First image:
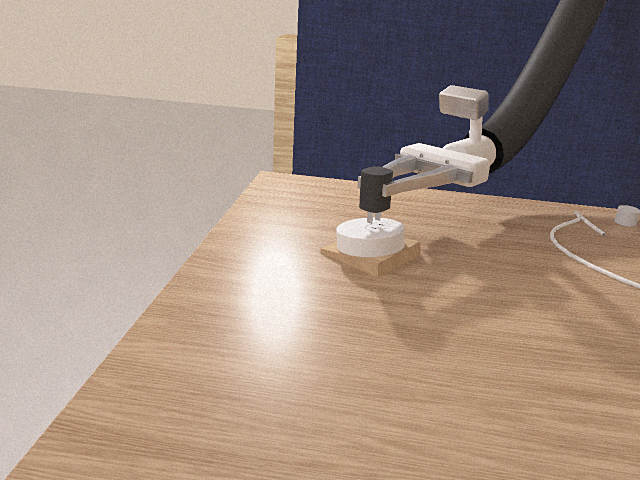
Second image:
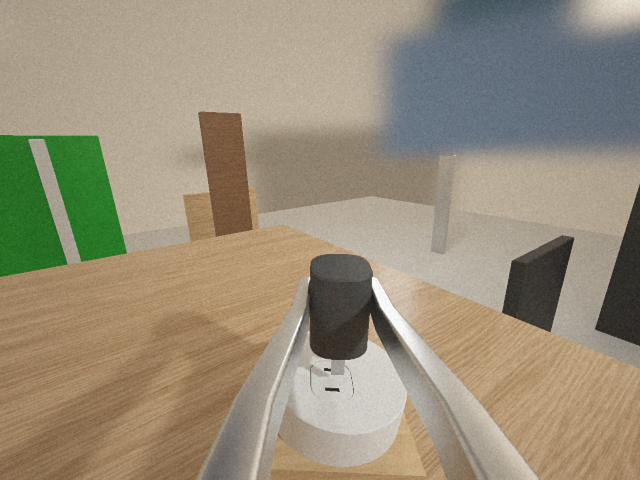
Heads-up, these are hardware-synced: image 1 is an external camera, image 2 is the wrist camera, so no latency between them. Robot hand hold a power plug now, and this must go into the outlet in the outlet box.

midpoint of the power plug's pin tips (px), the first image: [373, 221]
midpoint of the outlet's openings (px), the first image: [377, 226]
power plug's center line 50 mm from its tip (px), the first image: [376, 174]
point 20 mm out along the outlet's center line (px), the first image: [377, 207]
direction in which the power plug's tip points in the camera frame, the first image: [-0.03, 0.92, 0.40]
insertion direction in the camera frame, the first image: [0.05, 0.94, 0.34]
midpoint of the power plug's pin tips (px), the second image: [336, 364]
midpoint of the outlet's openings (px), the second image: [331, 379]
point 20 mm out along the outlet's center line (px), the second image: [337, 345]
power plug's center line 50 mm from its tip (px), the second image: [340, 273]
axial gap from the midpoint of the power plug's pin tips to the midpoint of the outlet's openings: 5.7 mm
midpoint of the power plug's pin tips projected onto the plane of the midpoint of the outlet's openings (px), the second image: [335, 374]
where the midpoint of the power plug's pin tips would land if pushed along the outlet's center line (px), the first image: [373, 227]

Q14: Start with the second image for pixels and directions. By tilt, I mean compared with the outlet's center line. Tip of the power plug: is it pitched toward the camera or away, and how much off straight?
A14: Away, 2°

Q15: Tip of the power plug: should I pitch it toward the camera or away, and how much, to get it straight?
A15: Toward, 2°

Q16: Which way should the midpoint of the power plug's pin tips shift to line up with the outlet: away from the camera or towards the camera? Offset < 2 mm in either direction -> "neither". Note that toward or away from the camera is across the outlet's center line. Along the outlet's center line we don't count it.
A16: towards

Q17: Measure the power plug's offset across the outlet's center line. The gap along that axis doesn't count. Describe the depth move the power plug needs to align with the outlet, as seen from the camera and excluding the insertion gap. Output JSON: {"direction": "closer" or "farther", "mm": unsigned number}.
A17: {"direction": "closer", "mm": 4.0}

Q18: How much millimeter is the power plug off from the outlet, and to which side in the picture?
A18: 1.4 mm to the right

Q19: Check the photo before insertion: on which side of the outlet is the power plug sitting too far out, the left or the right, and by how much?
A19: The right, 1.4 mm

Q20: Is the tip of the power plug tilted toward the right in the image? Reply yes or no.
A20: yes

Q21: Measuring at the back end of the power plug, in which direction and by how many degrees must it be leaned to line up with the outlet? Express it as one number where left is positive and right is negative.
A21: -6°

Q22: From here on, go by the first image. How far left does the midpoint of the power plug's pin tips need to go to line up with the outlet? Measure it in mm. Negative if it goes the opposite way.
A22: -4.0
